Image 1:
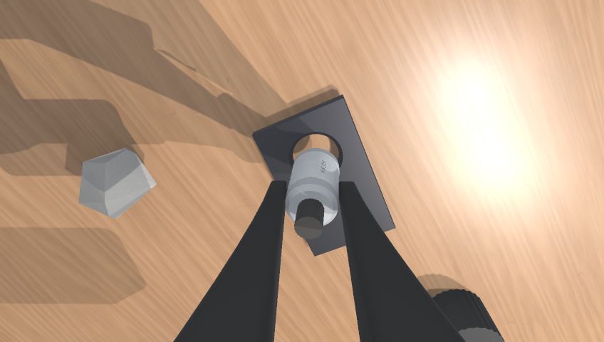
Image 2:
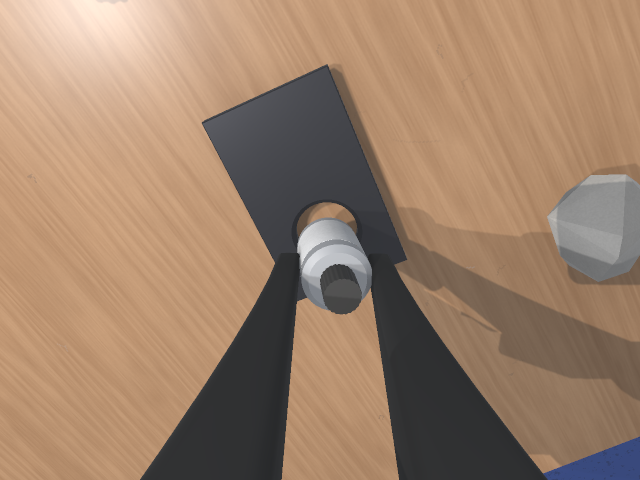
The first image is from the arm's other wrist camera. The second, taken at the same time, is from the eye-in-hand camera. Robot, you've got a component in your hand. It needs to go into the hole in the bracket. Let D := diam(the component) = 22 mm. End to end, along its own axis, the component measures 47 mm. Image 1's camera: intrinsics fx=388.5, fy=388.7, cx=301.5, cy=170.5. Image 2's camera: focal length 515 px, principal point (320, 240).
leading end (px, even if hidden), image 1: (316, 166)
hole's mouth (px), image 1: (315, 157)
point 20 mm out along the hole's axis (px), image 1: (317, 174)
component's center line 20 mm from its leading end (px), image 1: (313, 189)
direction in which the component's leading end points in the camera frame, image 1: [0.10, -0.51, 0.86]
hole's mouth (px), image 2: (326, 233)
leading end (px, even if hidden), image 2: (327, 244)
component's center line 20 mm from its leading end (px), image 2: (332, 263)
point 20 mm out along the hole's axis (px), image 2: (327, 255)
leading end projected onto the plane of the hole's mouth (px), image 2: (326, 233)
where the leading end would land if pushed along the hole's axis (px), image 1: (315, 157)
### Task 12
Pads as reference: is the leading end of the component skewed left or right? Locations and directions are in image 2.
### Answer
left
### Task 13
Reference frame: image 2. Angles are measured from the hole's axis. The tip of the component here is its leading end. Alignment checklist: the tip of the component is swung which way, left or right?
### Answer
left
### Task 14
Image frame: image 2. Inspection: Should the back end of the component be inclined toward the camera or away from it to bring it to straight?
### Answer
The back end should be inclined 6° away from the camera.
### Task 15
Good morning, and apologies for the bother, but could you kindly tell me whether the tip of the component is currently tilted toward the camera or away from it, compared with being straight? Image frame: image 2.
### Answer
Away
